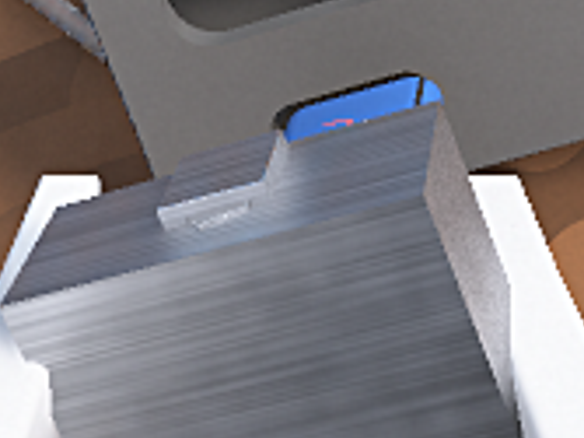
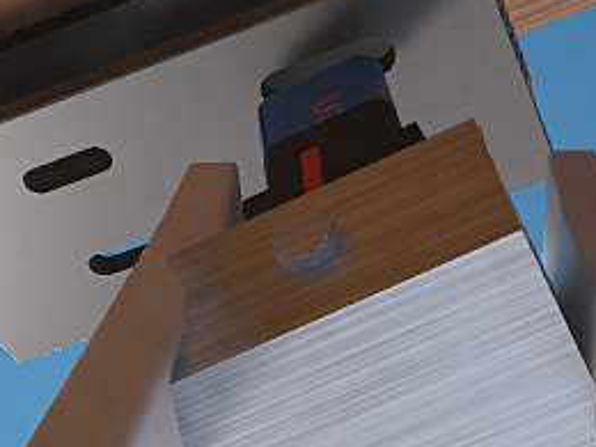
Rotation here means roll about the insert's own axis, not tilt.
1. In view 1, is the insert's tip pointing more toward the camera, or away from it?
Away
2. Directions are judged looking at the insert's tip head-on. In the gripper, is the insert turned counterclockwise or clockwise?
Clockwise
